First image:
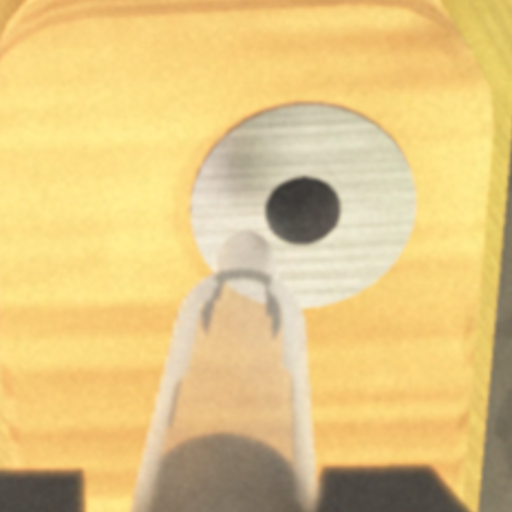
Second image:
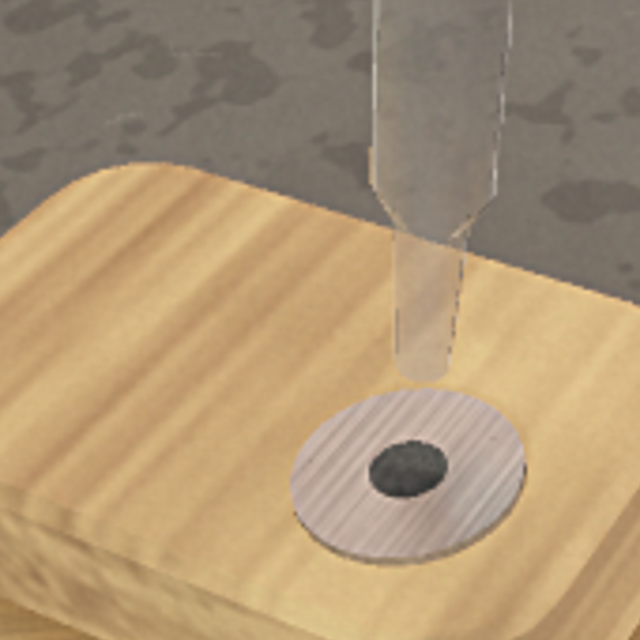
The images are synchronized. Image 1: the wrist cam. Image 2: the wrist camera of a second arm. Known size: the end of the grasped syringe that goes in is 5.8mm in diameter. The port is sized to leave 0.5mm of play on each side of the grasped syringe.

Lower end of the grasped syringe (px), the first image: (246, 257)
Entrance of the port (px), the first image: (302, 211)
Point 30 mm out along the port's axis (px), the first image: (339, 402)
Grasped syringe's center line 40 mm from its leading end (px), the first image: (228, 461)
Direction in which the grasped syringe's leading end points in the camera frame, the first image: [0.11, -0.30, 0.95]
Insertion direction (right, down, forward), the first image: [0.04, -0.49, 0.87]
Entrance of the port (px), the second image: (408, 469)
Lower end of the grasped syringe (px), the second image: (422, 362)
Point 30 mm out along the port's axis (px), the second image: (333, 172)
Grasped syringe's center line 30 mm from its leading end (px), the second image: (441, 51)
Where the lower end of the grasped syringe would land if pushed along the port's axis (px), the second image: (437, 427)
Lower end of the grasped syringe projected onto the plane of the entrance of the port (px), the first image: (242, 218)
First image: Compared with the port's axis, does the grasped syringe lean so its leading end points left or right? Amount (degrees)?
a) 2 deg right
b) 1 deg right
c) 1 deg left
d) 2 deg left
a
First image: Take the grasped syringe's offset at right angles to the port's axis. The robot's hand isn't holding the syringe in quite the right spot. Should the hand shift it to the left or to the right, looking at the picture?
It should shift it to the right.
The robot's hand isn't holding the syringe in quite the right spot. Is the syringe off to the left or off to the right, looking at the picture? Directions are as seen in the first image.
It's off to the left.
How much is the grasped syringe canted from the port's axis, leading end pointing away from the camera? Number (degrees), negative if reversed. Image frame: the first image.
12
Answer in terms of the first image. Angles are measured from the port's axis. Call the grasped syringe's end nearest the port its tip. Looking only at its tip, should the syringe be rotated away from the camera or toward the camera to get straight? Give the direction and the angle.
Toward the camera, 12°
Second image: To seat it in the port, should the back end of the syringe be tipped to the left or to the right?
left
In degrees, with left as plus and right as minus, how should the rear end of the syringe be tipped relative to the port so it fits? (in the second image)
+11°
